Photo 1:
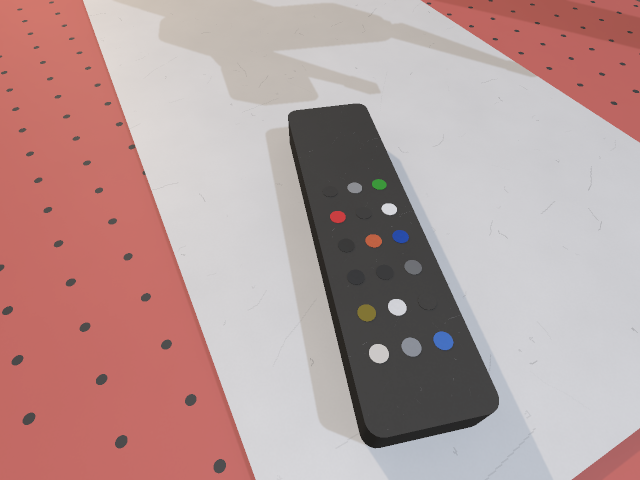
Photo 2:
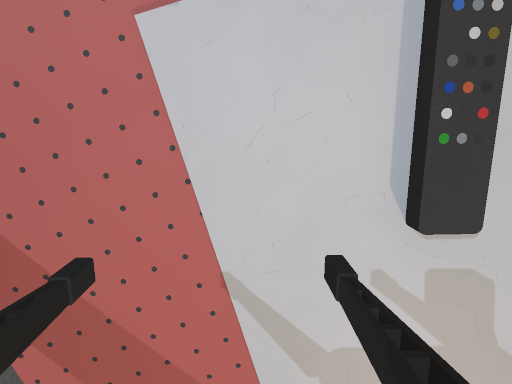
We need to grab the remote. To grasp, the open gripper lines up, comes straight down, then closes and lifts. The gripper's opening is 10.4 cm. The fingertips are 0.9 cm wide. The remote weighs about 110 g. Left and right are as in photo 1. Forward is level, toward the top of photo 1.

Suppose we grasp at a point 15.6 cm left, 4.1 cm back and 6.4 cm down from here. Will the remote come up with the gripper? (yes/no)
no
